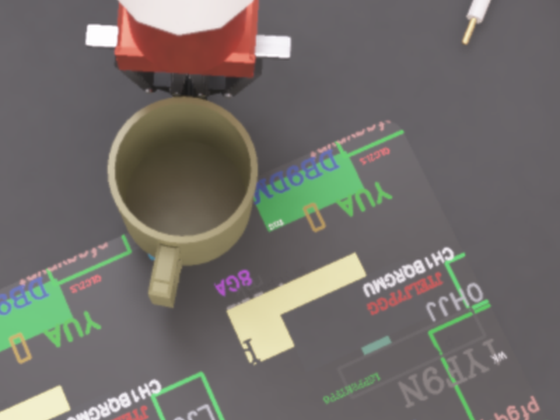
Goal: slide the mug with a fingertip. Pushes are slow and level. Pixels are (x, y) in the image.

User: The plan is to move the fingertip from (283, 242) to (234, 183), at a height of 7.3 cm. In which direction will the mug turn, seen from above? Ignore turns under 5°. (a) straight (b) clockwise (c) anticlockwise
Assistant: c
